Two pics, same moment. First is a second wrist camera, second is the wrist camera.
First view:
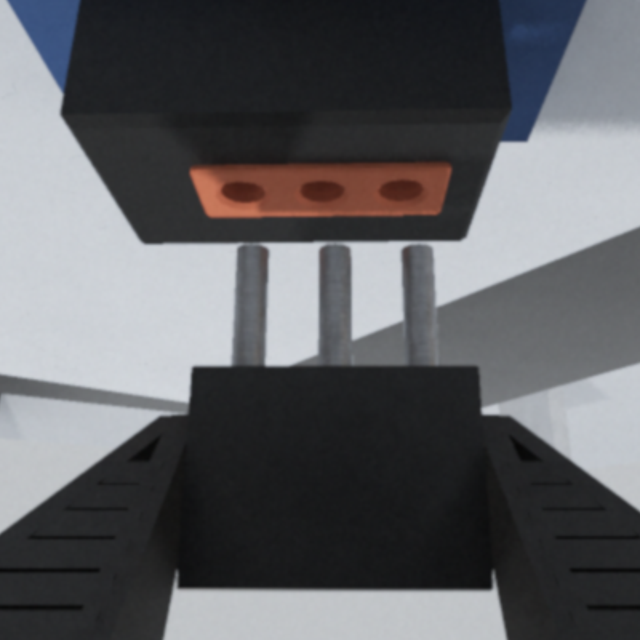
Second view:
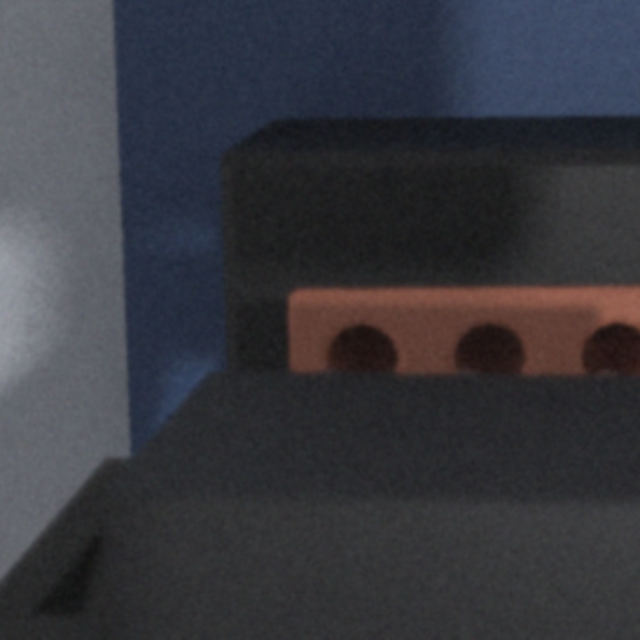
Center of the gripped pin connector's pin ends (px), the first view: (335, 249)
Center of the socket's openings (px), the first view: (321, 195)
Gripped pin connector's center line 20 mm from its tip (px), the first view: (335, 385)
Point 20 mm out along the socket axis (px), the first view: (321, 318)
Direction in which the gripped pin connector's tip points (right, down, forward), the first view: [0.00, -0.95, 0.31]
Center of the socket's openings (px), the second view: (489, 360)
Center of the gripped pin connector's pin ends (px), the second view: (468, 396)
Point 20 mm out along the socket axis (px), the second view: (493, 434)
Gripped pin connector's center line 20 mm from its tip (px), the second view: (467, 468)
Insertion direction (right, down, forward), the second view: [0.01, -0.10, 1.00]
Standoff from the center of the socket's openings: 9.4 mm
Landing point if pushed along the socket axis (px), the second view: (468, 364)
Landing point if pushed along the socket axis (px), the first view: (334, 193)
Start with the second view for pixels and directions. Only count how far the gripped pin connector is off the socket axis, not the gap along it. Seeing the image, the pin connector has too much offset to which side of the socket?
The left
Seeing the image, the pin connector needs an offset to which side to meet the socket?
The right
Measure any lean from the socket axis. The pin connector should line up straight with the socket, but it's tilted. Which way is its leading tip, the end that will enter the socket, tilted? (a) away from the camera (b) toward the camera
a
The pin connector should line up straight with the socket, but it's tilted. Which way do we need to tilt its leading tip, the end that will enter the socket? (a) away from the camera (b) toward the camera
b
